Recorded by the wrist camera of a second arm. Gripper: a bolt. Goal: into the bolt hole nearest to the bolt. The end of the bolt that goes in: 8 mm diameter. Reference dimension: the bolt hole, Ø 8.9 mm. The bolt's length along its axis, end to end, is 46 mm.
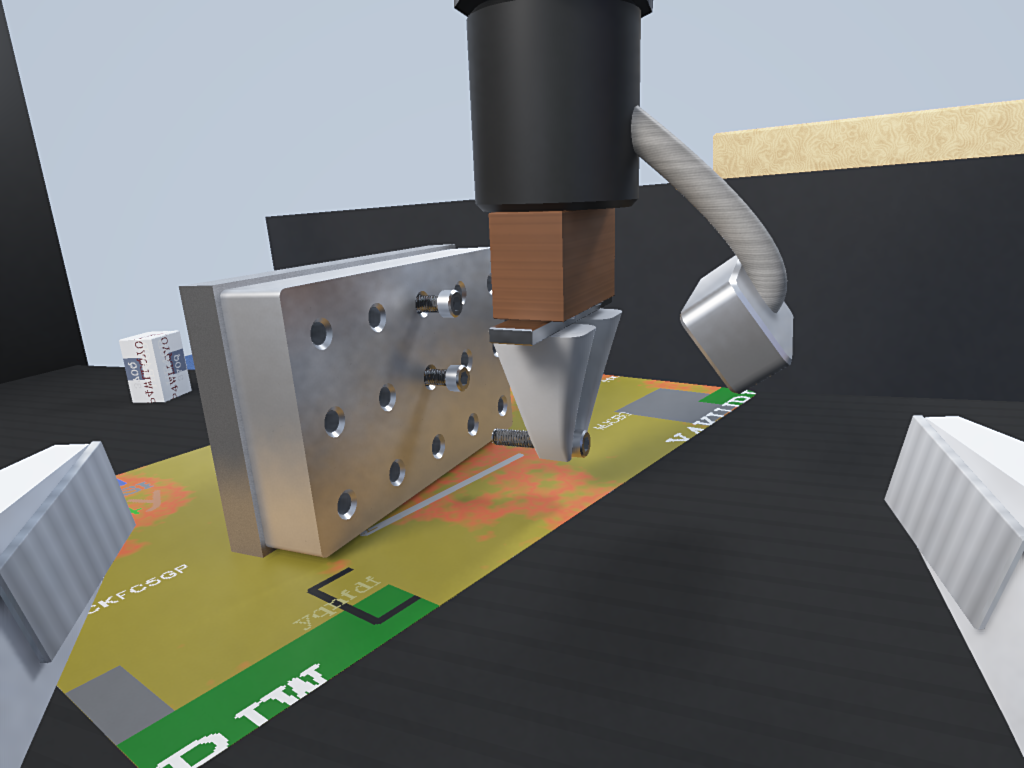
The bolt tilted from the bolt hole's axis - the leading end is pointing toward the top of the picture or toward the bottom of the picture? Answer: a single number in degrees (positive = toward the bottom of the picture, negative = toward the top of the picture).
0
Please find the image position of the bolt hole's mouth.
[438, 446]
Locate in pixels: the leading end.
[495, 436]
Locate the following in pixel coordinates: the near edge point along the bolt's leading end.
[491, 436]
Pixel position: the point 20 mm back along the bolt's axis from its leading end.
[533, 439]
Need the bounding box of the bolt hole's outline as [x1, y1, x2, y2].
[433, 437, 443, 455]
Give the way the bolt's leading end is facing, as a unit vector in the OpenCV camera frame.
[-0.90, -0.04, 0.43]
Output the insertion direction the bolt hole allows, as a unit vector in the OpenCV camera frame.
[-0.90, -0.04, 0.43]
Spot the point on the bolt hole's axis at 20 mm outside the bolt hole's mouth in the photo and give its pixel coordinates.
[474, 449]
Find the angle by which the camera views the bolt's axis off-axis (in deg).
63
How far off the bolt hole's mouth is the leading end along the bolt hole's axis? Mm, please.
30.6 mm
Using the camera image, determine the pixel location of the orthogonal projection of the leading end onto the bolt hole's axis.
[493, 451]
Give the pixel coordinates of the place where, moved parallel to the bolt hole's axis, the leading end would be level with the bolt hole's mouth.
[440, 432]
